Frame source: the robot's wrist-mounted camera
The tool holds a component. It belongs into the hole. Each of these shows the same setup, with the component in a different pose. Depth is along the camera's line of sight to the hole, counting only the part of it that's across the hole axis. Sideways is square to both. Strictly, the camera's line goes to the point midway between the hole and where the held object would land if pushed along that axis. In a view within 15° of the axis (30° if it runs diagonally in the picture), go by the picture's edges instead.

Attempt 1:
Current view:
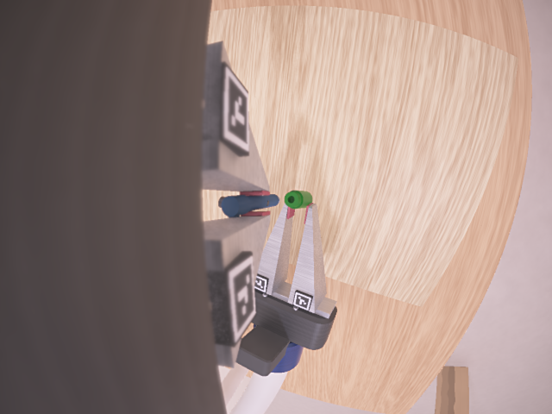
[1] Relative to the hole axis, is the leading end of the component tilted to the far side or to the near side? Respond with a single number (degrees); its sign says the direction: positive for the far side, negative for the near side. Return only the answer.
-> 4

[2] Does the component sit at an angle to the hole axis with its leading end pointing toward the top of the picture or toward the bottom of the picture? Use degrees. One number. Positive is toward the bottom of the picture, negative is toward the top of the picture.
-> -3

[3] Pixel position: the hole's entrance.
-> (291, 199)

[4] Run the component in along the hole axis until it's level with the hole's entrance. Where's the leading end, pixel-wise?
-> (293, 199)

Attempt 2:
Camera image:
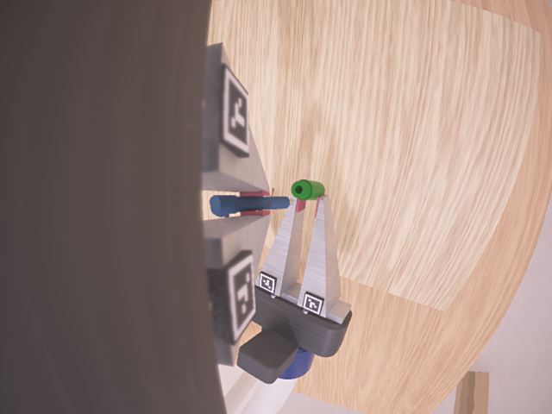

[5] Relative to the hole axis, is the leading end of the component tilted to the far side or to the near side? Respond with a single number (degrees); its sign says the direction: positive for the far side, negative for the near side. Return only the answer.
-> -12

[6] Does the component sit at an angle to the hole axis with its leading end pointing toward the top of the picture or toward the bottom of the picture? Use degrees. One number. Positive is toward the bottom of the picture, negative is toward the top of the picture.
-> -1

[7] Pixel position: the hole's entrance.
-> (298, 189)

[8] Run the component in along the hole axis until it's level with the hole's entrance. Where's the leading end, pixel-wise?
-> (299, 201)

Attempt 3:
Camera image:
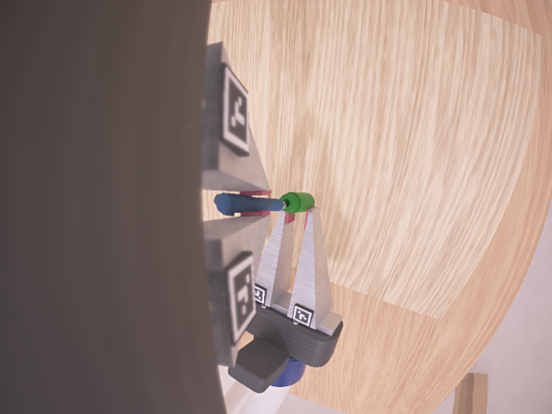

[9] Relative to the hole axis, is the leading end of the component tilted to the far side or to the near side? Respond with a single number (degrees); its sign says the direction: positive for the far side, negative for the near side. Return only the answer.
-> 1

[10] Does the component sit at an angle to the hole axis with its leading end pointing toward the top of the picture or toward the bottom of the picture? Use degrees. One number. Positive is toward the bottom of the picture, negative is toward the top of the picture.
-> 3

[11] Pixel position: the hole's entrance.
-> (286, 203)

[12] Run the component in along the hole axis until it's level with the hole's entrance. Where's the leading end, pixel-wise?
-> (286, 205)

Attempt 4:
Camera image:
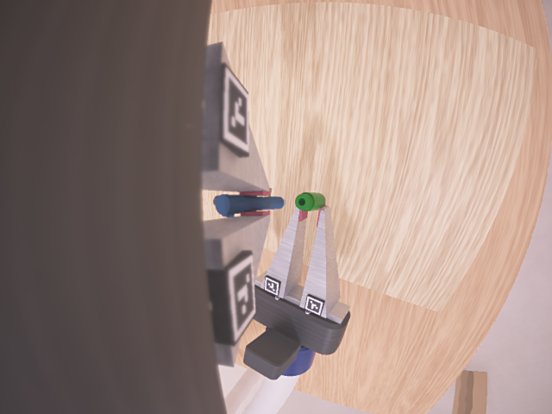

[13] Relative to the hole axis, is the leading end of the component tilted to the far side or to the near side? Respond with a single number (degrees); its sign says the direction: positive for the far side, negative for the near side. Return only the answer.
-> 0

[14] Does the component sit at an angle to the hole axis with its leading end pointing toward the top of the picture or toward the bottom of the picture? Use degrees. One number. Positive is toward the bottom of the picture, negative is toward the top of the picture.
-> 0

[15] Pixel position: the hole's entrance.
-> (301, 201)

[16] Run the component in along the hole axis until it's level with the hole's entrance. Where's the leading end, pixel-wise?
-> (301, 201)

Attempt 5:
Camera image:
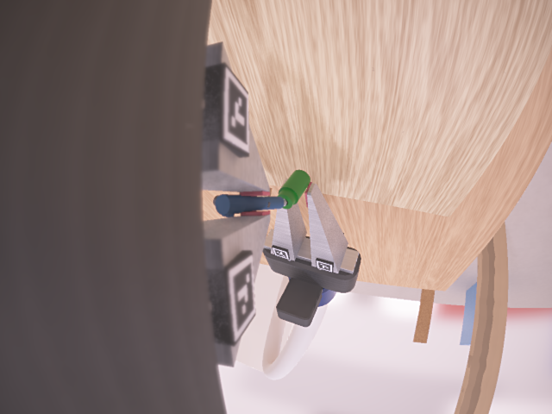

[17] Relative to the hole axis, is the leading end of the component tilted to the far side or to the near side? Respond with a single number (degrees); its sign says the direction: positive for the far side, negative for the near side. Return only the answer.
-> 26

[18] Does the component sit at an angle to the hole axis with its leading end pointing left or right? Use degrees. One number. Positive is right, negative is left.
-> 24

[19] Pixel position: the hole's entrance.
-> (284, 201)

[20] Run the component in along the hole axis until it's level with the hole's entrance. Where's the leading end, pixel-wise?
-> (285, 200)

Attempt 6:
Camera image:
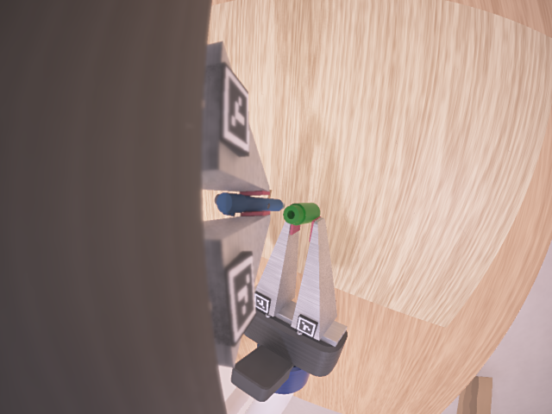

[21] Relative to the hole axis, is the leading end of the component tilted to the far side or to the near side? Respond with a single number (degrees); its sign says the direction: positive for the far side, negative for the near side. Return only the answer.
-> 4

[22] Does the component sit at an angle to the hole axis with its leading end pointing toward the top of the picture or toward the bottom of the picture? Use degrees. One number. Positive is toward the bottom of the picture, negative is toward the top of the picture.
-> 2

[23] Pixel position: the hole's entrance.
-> (290, 214)

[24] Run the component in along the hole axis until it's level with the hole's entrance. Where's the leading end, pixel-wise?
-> (282, 205)

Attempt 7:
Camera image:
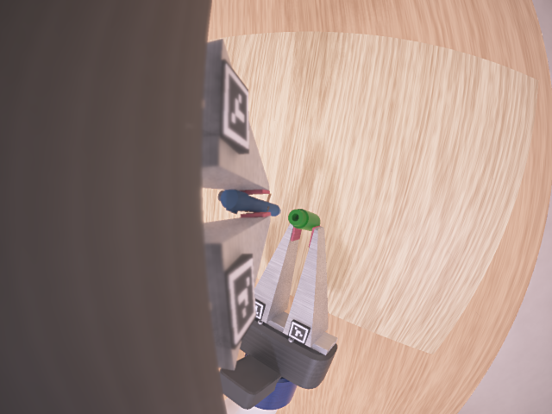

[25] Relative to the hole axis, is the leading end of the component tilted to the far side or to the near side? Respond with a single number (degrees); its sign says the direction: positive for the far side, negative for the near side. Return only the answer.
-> 8

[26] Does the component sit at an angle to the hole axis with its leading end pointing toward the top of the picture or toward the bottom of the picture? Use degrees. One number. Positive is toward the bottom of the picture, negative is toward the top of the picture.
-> -1

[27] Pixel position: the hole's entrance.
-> (295, 217)

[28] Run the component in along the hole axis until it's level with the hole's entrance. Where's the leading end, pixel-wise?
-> (291, 215)

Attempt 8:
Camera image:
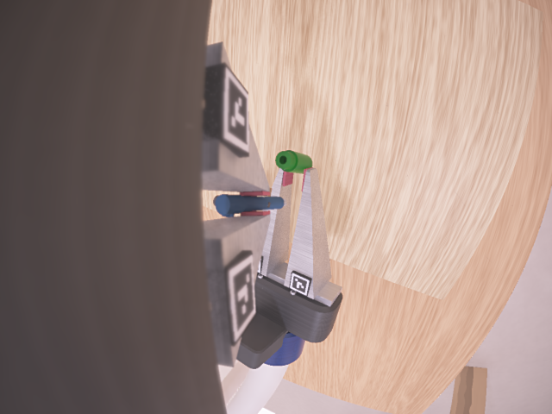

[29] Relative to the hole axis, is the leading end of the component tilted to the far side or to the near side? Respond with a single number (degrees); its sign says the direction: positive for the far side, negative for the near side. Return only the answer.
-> 0

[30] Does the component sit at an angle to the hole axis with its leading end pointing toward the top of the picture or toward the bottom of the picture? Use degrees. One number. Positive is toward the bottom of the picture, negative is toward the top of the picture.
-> 1

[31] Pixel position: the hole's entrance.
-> (283, 159)

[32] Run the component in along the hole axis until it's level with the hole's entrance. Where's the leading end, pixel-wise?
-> (283, 202)
